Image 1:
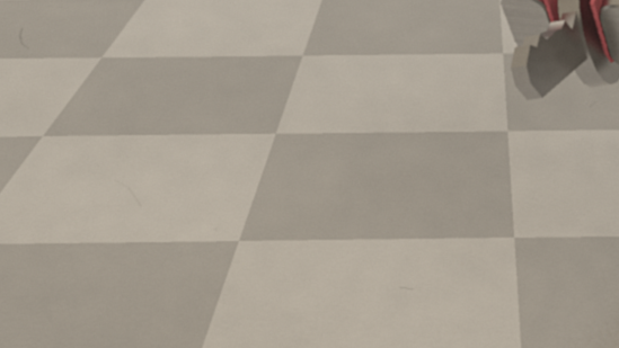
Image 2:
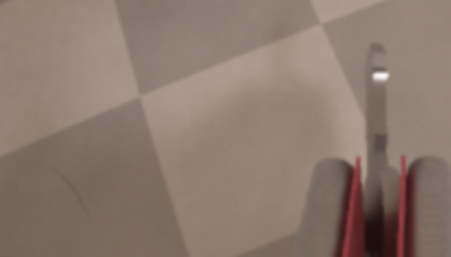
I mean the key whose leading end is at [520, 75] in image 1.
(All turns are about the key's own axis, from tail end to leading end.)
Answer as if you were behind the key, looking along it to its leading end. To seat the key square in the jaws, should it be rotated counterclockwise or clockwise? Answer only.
counterclockwise

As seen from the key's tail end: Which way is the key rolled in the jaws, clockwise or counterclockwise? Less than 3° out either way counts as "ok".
clockwise

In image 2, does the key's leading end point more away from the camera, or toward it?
away
